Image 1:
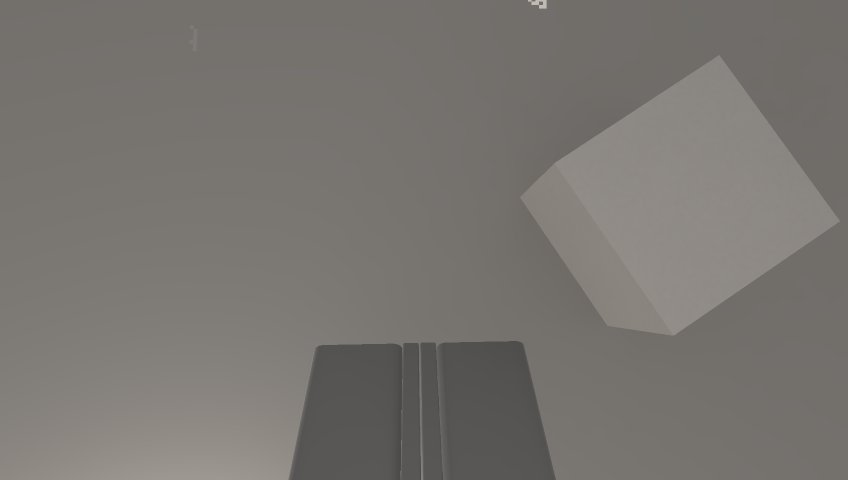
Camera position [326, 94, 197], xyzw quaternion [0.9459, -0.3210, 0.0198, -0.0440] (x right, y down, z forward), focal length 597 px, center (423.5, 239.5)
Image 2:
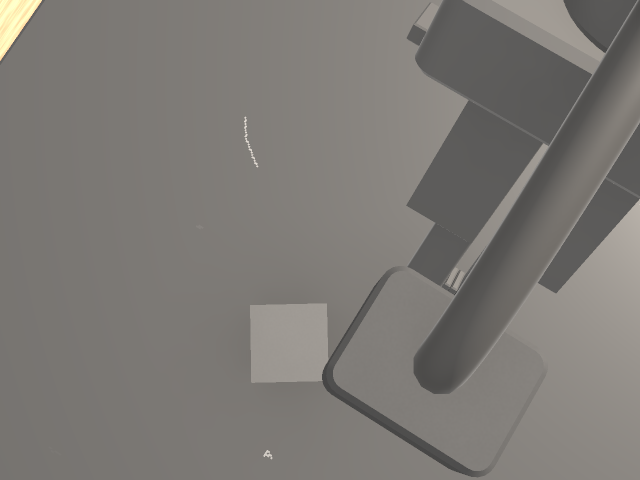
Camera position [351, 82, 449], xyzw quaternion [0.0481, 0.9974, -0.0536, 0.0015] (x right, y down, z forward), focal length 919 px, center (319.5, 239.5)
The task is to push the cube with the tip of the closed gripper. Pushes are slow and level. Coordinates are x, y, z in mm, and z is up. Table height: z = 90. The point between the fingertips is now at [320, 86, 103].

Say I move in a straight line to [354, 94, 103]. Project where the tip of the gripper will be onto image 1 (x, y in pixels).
[559, 192]

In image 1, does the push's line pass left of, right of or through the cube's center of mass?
Left of it

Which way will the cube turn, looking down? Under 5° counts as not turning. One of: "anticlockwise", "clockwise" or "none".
clockwise

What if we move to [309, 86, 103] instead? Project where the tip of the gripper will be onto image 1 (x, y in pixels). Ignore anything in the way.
[364, 407]
